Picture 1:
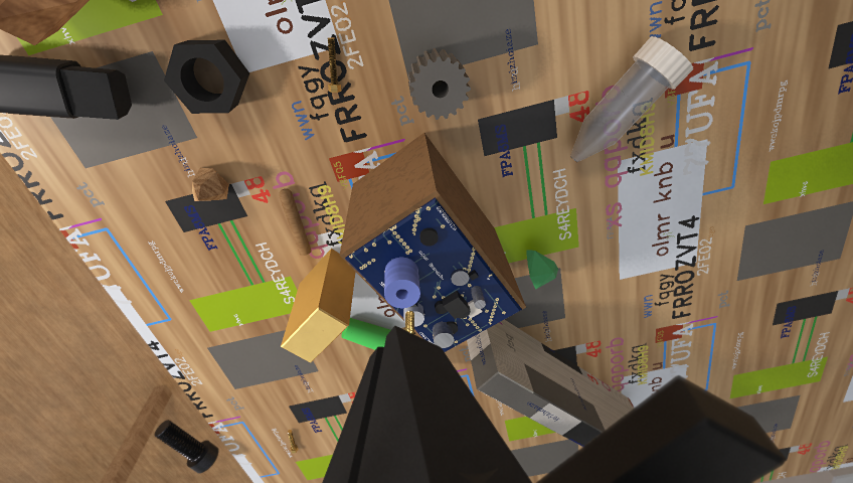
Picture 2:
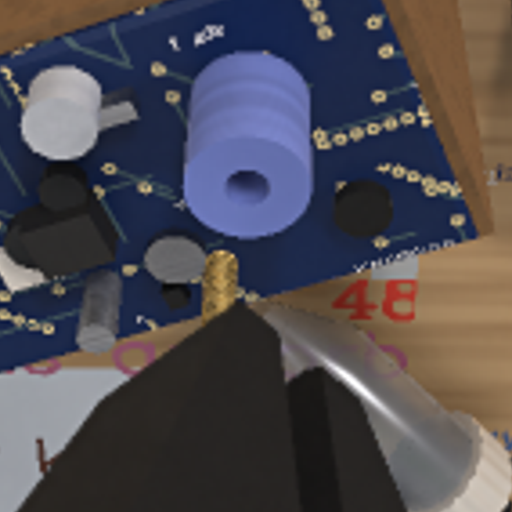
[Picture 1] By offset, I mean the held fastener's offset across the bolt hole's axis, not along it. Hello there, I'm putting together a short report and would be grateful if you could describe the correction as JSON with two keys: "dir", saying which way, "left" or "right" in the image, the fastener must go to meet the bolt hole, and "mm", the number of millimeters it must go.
{"dir": "left", "mm": 2.2}
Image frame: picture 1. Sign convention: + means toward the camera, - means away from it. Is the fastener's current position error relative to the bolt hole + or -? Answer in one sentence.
The error is -.
